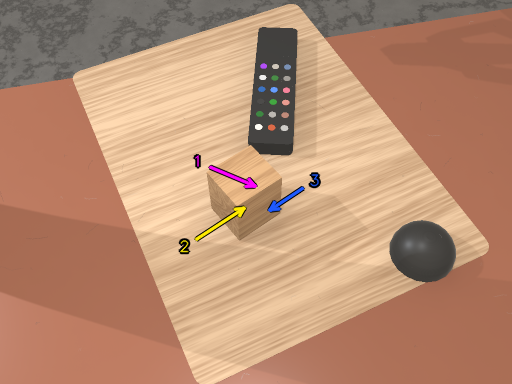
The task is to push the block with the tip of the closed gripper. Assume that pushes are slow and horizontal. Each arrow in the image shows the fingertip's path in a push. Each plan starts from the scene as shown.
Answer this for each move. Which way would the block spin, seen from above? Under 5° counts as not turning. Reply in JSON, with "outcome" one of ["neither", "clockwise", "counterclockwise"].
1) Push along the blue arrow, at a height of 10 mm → {"outcome": "clockwise"}
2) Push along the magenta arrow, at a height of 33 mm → {"outcome": "clockwise"}
